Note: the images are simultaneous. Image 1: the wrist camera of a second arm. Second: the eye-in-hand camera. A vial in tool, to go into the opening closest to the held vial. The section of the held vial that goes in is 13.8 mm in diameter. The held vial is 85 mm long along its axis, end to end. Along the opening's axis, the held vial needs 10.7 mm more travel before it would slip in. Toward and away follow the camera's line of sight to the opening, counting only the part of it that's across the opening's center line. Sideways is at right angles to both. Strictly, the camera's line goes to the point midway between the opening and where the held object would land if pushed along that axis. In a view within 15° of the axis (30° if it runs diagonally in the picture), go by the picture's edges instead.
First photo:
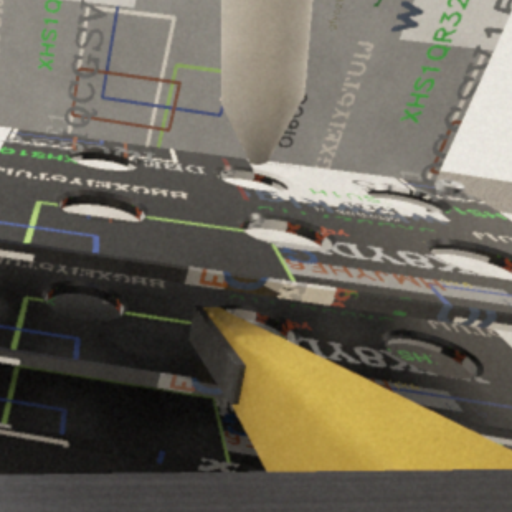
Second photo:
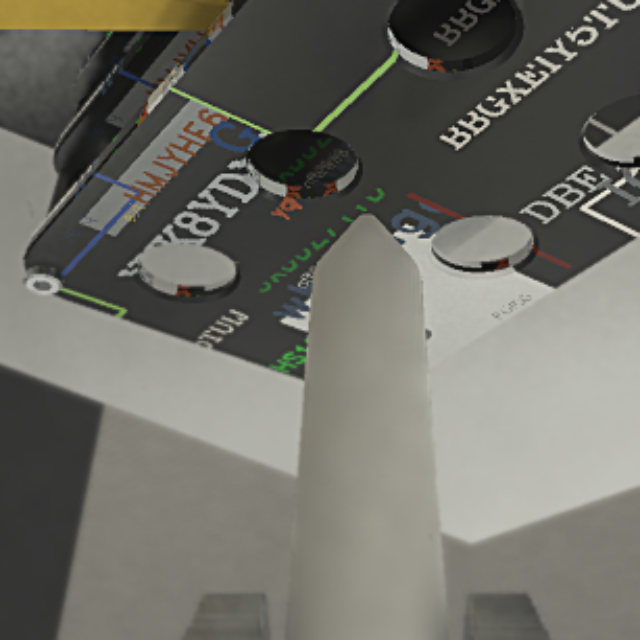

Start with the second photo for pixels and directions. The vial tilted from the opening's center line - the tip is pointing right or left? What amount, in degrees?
1 degree right
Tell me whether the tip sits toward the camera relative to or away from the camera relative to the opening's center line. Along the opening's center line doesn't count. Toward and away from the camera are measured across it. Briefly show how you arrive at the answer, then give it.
The second photo: tip at (366, 224), opening at (301, 169)
The first photo: tip at (259, 160), opening at (286, 231)
Let g be the gap along the axis, d the offset away from the second photo's camera, and s the offset to the right in the second photo
s ≈ 9.6 mm
In the second photo it looks 7.0 mm out along the axis: 0.79 g + 0.61 d - 0.02 s = 7.0
In the first photo it looks -8.8 mm across the axis (right is positive): 0.62 d - 0.79 s = -8.8
Solving: g = 10.6 mm, d = -2.0 mm
Answer: toward
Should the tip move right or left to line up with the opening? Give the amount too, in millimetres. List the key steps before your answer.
Tip at (366, 224), opening at (301, 169)
Gap along the axis ≈ 10.7 mm
Pushed straight in, it lands at (367, 162)
Its miss has a component of 65.3 px right
Scale that way ≈ 6.83 px/mm
Offset = 65.3 / 6.83 = 9.6 mm
Answer: 9.6 mm left
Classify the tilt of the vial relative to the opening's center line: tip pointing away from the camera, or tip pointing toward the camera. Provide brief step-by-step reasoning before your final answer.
If it were straight, the vial would be seen about 55° from end-on
It's seen about 36° from end-on
Its rear end leans 55 - 36 = 19° toward the camera, so its tip points away from the camera
Answer: away
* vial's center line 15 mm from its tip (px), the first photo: (262, 82)
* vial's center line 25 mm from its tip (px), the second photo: (366, 355)
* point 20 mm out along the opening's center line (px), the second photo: (293, 291)
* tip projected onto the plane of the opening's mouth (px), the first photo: (242, 213)
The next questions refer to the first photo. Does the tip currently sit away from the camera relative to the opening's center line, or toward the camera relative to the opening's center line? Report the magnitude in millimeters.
4.6 mm away
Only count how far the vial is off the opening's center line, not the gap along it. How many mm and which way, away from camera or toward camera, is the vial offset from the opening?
4.6 mm away from the camera.
